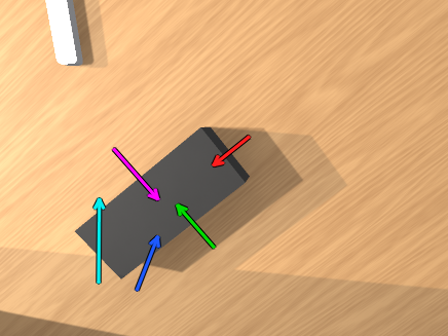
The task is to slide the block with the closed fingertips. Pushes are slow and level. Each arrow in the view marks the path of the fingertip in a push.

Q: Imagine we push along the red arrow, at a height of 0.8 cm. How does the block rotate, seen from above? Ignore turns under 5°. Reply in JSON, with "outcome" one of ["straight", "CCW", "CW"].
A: {"outcome": "straight"}
